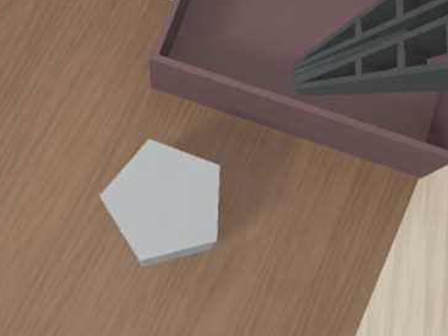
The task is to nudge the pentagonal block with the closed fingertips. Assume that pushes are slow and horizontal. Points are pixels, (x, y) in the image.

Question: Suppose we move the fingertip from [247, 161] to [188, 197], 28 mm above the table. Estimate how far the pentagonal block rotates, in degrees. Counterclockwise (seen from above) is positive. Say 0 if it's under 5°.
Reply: 0
